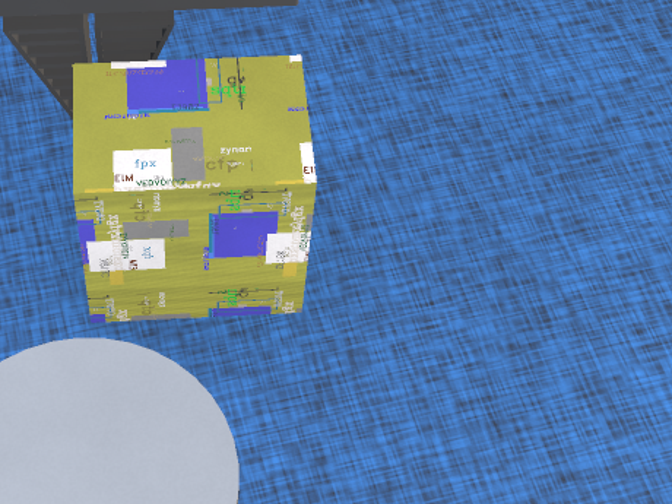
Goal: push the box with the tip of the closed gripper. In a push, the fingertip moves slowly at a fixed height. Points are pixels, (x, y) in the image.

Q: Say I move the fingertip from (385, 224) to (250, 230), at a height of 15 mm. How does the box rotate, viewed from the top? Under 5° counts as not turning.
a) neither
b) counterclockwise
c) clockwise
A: a
